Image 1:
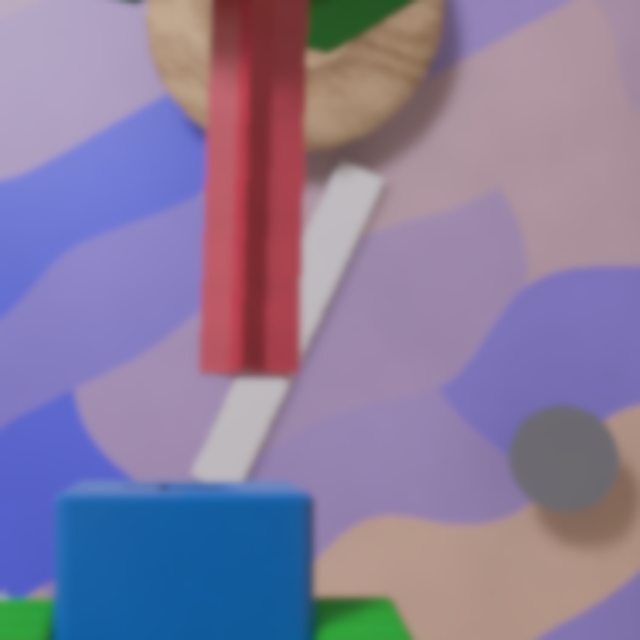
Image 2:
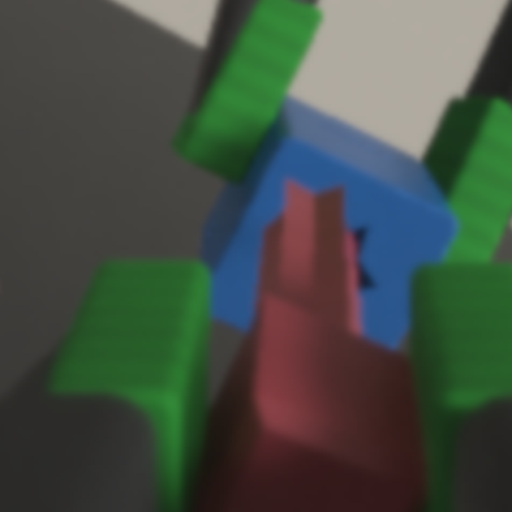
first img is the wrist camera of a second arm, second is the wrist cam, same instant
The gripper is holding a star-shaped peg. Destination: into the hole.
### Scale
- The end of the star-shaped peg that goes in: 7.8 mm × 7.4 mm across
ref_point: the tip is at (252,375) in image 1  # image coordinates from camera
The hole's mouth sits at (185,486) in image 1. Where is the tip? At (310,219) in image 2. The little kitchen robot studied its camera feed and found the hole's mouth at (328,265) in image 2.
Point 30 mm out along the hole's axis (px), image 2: (359,390)
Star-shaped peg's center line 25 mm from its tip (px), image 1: (260,65)

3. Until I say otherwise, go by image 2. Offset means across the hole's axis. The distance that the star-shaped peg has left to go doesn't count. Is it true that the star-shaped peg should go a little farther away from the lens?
Yes

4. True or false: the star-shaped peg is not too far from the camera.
True

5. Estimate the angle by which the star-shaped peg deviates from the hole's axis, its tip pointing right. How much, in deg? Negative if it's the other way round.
4

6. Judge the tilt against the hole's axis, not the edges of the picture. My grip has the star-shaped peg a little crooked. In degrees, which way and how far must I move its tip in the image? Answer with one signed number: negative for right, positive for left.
4°
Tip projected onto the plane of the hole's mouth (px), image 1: (252,490)
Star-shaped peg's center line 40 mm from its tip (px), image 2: (306,439)
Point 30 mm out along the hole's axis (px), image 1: (185,121)
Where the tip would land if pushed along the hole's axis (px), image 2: (304,193)

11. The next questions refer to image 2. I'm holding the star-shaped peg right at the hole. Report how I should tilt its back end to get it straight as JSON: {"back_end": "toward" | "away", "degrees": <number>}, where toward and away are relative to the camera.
{"back_end": "toward", "degrees": 2}

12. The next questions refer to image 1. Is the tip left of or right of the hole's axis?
Right

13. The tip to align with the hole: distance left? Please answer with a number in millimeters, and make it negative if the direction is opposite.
5.3
